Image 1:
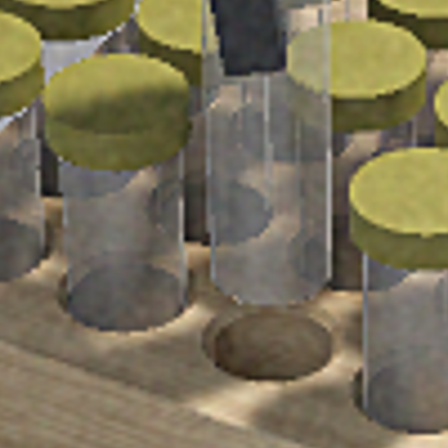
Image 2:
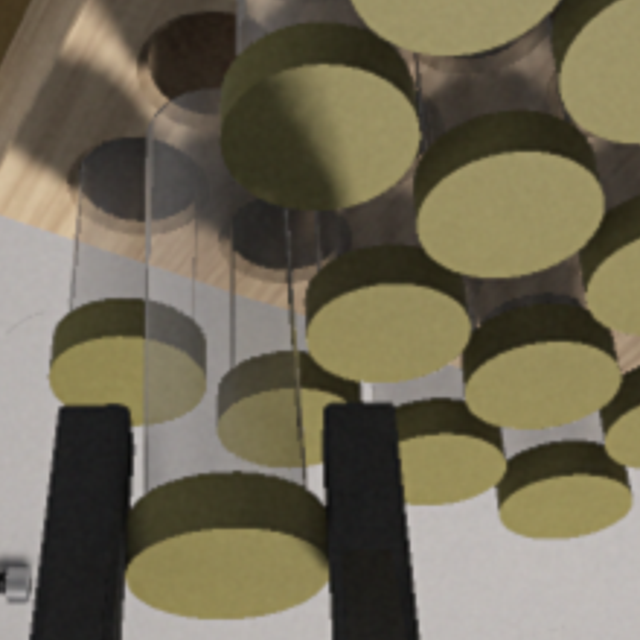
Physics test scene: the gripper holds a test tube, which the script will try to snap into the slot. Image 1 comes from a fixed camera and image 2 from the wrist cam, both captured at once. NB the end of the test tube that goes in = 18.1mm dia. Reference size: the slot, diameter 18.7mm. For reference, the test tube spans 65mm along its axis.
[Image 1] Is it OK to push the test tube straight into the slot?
Yes. It's lined up and straight, so slide it straight in.
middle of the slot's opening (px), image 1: [273, 339]
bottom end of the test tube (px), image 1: [271, 276]
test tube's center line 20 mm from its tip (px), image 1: [268, 164]
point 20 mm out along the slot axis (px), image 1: [270, 232]
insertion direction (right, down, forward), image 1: [-0.05, 0.80, 0.60]
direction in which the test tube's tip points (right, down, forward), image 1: [-0.04, 0.82, 0.57]
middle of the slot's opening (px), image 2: [214, 73]
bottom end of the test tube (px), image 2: [214, 135]
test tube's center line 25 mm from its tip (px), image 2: [218, 280]
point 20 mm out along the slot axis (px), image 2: [213, 179]
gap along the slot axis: 11.9 mm
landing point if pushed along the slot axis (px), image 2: [214, 73]
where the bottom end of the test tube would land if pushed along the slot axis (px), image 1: [273, 339]
